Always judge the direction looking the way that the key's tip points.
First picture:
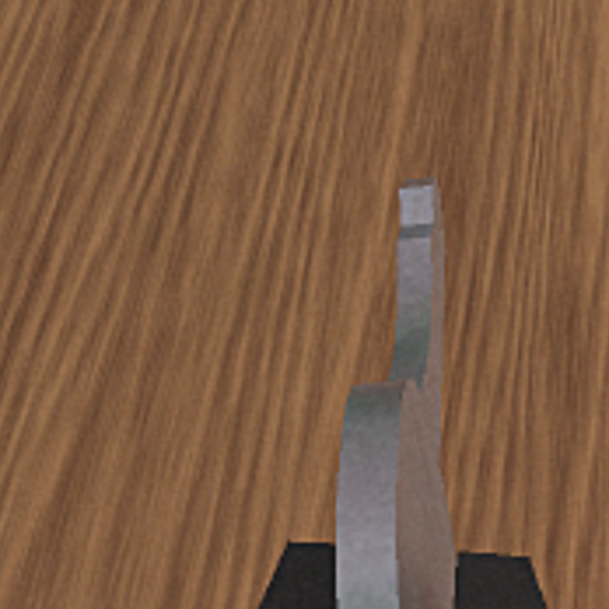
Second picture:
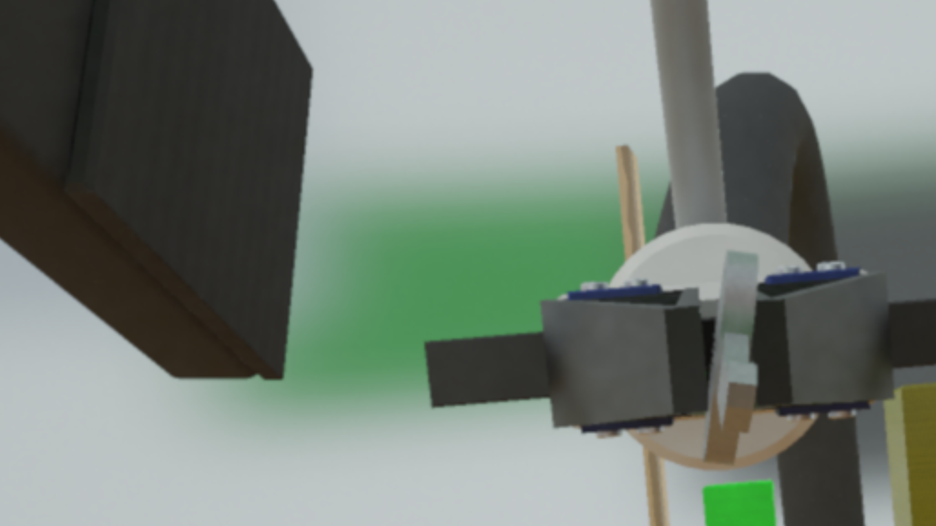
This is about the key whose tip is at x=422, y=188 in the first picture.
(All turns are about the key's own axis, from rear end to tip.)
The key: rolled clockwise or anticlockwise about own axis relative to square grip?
anticlockwise
